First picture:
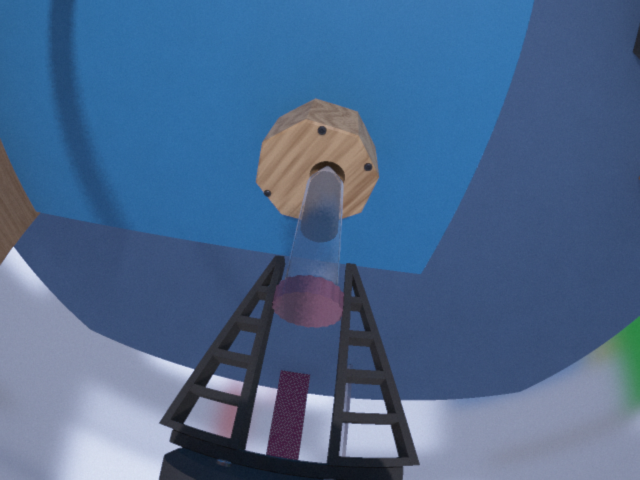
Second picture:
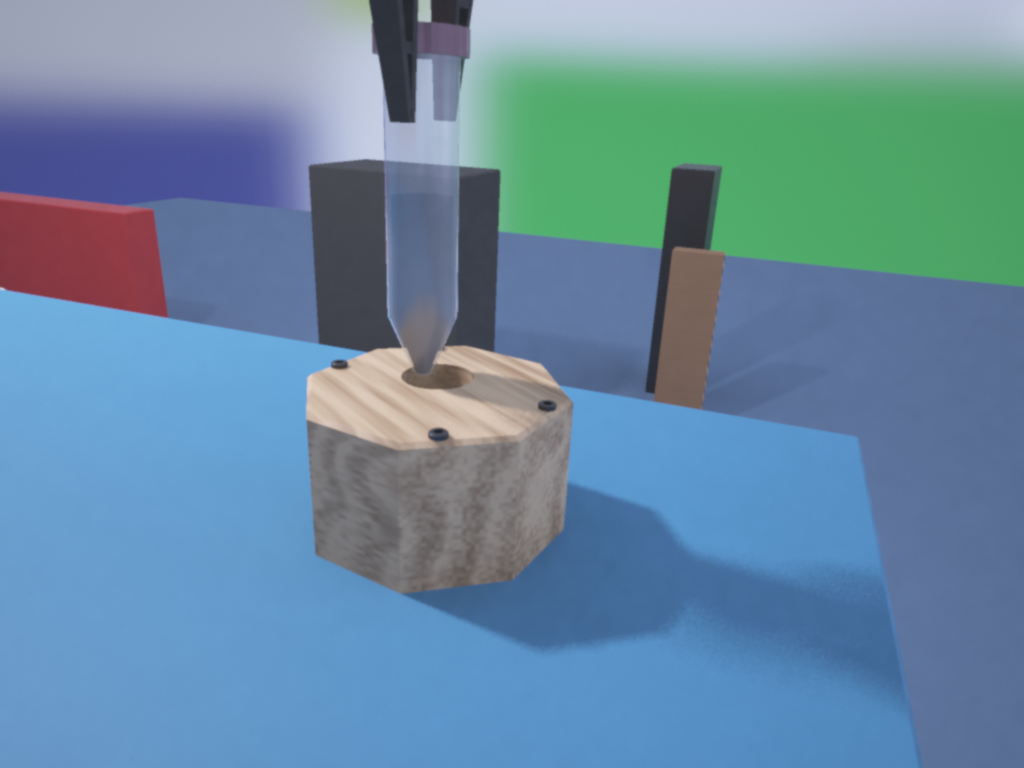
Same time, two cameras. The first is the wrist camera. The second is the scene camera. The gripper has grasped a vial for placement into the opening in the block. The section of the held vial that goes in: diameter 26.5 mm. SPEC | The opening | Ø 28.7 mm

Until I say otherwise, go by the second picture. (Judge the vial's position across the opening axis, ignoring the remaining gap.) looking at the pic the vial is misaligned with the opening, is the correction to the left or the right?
to the right

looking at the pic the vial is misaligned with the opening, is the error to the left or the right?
to the left

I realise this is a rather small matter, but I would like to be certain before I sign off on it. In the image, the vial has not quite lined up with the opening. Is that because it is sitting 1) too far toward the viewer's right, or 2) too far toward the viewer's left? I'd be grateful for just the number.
2

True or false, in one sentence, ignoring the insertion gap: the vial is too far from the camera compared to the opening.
True, it is too far from the camera.

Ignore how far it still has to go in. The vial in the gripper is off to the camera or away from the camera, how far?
Away from the camera, 2.4 mm.
